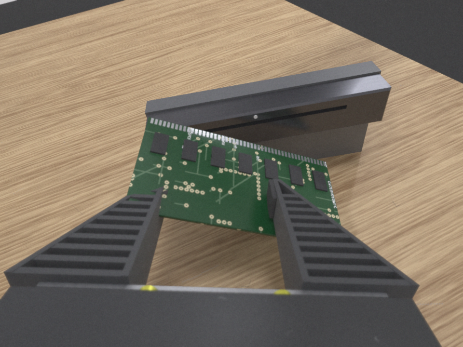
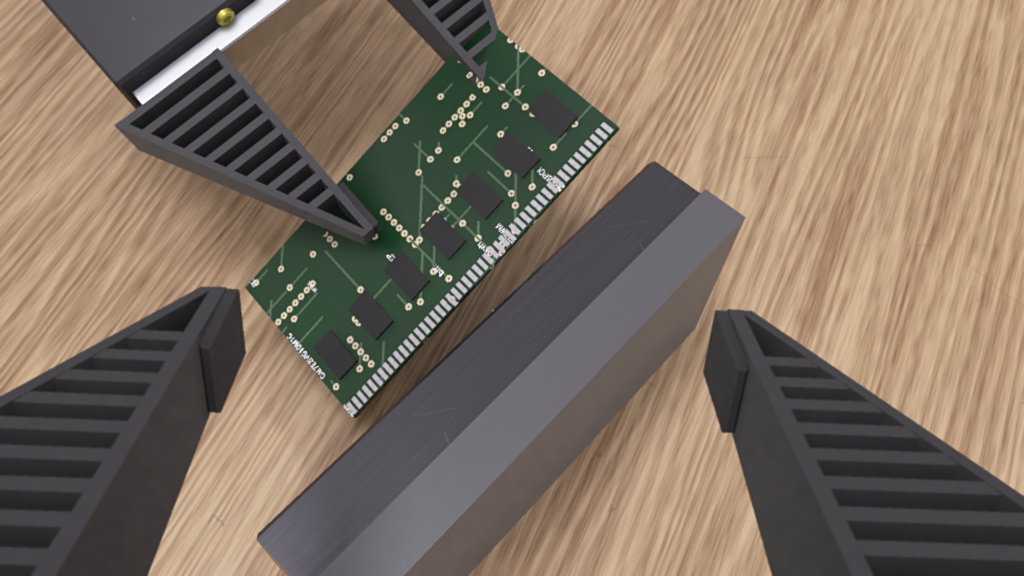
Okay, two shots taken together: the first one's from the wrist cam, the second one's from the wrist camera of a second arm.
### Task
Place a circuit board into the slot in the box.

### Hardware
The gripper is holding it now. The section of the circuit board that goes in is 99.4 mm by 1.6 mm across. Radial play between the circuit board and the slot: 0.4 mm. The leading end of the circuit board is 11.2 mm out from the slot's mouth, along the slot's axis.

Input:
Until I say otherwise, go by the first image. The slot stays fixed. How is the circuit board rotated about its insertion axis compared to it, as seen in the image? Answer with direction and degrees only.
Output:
clockwise 26.3 degrees

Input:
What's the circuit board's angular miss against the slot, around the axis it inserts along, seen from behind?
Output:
26.3 degrees clockwise

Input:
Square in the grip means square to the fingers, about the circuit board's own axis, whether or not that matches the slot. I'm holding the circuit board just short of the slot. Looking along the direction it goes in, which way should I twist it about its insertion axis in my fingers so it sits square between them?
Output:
Counterclockwise

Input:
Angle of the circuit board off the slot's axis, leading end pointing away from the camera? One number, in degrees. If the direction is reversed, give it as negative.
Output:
-3.9

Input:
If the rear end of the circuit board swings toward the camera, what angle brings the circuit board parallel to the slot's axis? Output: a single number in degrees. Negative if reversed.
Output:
3.9

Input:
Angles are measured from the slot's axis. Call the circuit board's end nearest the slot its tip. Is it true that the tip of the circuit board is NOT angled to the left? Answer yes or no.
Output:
yes

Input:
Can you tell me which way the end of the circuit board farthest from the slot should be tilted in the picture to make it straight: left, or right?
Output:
Right

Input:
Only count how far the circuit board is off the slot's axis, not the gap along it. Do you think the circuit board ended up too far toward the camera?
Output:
No
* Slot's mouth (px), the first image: [256, 122]
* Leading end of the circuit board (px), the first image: [243, 141]
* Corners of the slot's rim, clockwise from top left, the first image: [169, 136], [343, 105], [343, 109], [170, 139]
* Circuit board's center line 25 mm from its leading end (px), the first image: [244, 179]
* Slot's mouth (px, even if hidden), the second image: [494, 320]
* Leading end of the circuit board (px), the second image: [485, 275]
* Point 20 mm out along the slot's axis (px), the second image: [435, 271]
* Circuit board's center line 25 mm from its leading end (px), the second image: [424, 215]
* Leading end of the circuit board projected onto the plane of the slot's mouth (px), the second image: [517, 302]
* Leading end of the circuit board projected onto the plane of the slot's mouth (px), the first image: [240, 128]

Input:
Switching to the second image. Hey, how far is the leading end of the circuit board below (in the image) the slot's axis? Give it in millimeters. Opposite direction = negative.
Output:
-7
